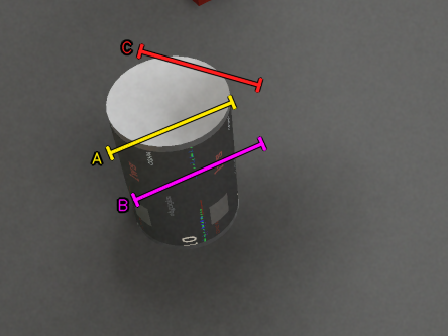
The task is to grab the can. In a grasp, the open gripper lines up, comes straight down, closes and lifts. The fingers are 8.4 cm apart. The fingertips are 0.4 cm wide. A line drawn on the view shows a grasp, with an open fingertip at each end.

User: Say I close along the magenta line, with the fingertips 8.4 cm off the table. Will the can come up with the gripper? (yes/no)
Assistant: no
